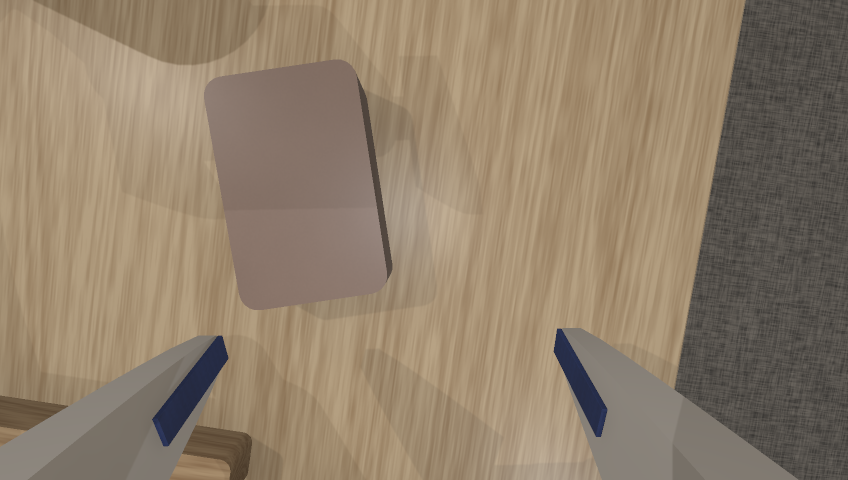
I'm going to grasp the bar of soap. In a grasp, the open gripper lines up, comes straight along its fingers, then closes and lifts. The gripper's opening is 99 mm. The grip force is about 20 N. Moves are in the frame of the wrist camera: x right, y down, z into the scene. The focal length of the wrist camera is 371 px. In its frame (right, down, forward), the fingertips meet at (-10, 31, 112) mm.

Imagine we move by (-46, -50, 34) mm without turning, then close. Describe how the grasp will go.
It's held firmly, and lifts cleanly.

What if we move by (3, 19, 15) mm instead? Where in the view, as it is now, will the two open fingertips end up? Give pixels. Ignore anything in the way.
(260, 390) and (549, 384)
